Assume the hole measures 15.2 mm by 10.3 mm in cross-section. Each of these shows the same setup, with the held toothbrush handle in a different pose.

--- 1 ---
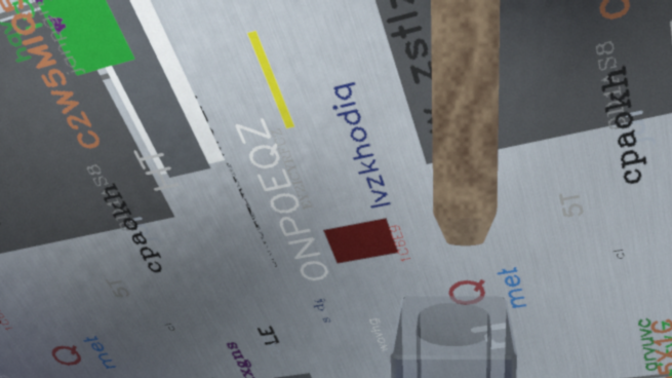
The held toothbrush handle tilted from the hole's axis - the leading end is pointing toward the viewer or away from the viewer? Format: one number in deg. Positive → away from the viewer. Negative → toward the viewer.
-6

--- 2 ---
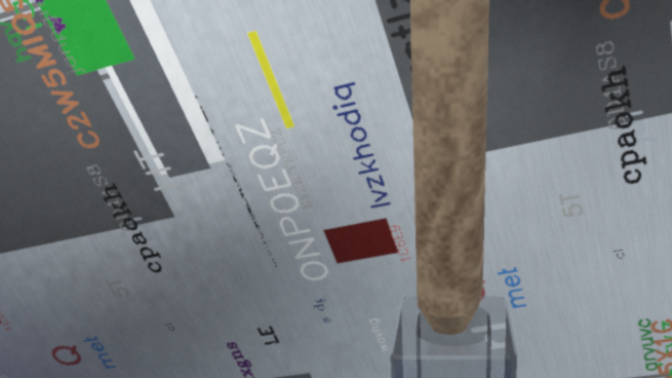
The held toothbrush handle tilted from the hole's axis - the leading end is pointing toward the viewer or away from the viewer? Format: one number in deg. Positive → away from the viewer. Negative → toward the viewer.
+6
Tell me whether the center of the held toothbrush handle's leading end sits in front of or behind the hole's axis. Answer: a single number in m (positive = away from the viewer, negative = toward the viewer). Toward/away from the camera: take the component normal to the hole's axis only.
-0.0020

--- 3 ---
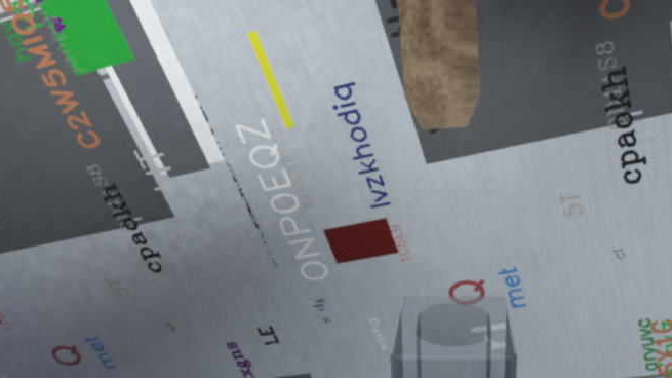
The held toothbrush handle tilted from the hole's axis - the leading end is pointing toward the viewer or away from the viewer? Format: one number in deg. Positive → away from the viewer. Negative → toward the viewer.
-7
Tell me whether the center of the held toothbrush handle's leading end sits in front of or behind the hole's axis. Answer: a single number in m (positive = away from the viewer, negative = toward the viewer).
+0.0016

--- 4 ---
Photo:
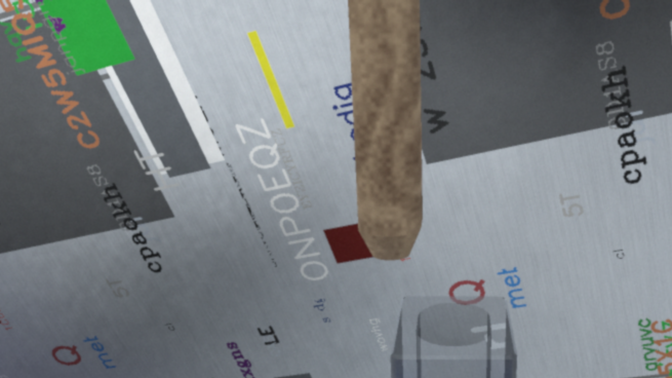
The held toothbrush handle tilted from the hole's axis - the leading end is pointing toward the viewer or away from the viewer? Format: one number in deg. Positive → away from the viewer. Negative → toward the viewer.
0
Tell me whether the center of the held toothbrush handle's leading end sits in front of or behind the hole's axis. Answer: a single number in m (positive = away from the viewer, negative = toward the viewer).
+0.0010

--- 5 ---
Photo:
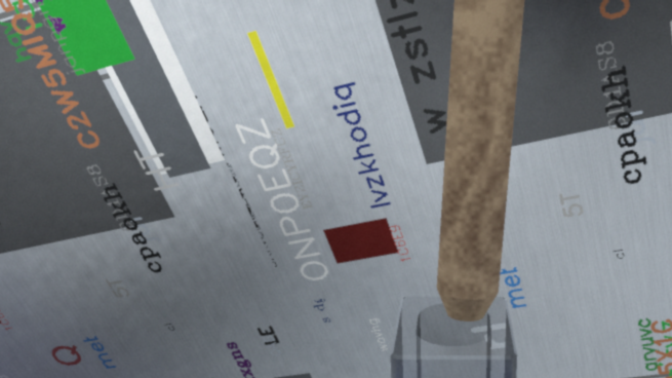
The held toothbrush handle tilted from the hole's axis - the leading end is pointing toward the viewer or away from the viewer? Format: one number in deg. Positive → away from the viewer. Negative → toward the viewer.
-2
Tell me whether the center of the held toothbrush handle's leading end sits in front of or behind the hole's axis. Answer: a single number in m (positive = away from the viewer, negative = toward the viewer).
-0.0010

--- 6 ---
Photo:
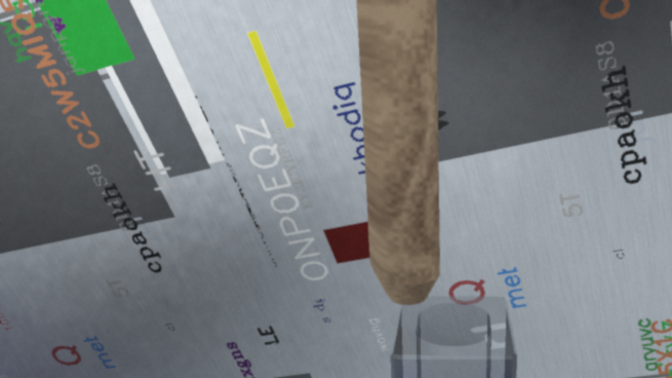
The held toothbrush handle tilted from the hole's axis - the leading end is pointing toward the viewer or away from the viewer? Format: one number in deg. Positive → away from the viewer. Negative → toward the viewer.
+2
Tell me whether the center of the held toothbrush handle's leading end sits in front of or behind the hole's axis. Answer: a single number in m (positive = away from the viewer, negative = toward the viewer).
+0.0028

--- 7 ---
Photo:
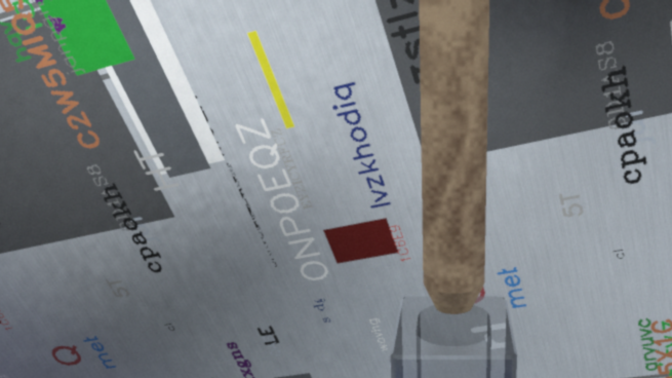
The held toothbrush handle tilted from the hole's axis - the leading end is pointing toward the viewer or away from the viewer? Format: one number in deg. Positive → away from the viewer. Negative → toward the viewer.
0
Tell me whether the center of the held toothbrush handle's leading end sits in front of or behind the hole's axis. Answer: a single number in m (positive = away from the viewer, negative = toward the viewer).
0.0000

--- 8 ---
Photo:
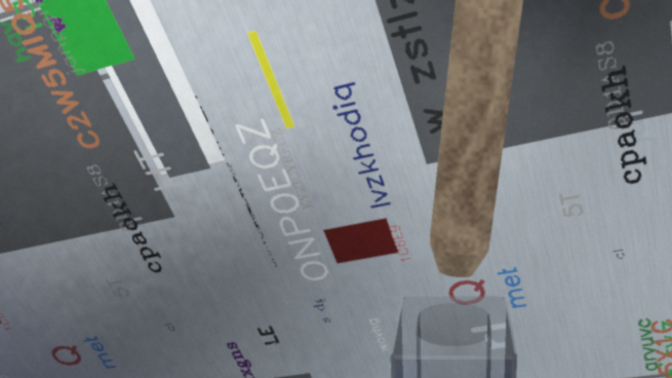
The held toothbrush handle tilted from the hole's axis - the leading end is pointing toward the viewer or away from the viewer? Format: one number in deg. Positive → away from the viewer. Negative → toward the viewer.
-2
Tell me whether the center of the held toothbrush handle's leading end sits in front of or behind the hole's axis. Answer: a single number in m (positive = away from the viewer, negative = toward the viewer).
+0.0045
